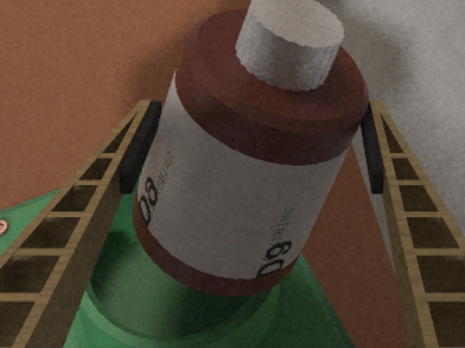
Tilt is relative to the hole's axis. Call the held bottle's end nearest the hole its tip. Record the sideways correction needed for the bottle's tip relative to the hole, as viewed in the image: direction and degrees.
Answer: Right, 16°
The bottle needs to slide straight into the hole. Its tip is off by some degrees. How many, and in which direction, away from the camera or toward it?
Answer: 10 degrees, toward the camera.
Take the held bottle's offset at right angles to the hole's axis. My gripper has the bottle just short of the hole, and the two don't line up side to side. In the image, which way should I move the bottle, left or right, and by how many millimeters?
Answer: Left, 9.8 mm
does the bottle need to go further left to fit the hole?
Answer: yes
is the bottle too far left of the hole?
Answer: no
